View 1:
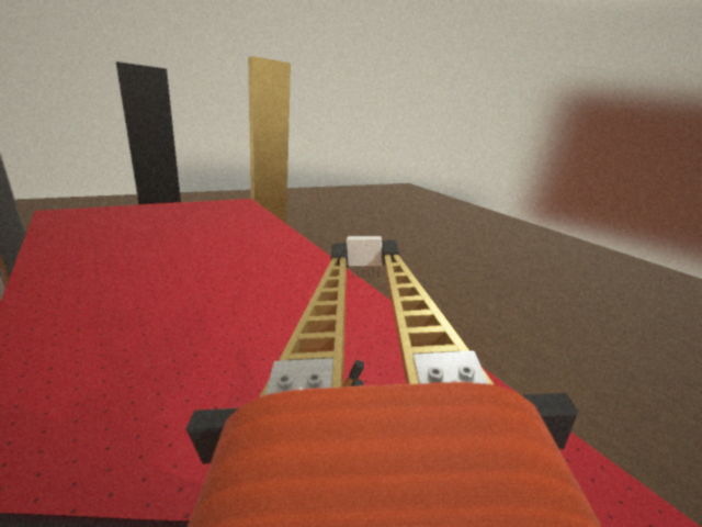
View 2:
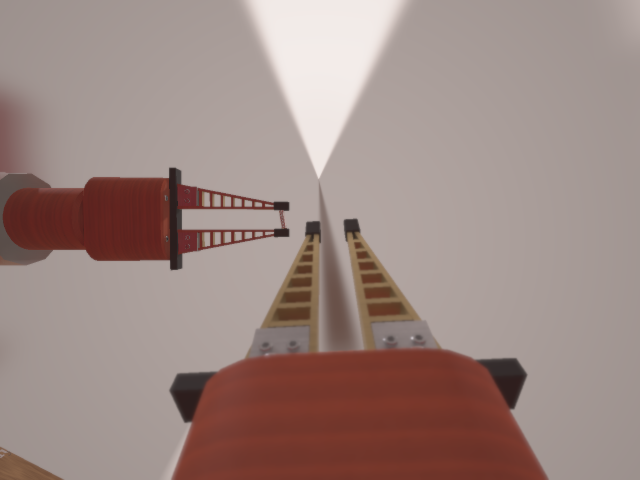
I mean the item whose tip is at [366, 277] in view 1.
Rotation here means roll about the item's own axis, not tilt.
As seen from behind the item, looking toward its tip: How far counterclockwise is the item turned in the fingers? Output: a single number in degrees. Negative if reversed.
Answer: -9
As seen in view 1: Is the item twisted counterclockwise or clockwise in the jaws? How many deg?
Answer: Clockwise, 9 degrees
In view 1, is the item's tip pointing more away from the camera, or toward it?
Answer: Away
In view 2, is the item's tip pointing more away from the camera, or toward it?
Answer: Toward
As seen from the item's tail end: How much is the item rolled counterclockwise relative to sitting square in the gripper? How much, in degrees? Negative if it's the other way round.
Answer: -9
